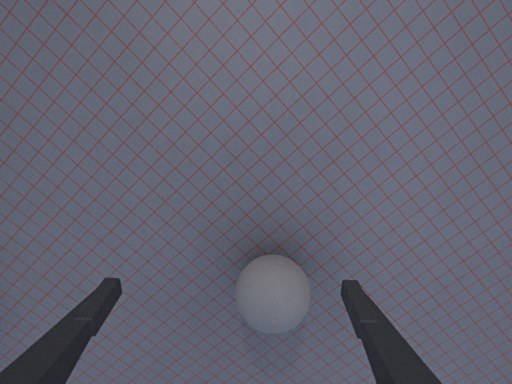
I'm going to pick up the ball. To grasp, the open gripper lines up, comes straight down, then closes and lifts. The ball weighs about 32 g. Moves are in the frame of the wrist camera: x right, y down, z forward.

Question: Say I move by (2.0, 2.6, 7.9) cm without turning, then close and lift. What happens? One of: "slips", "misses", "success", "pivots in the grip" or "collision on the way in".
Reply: success
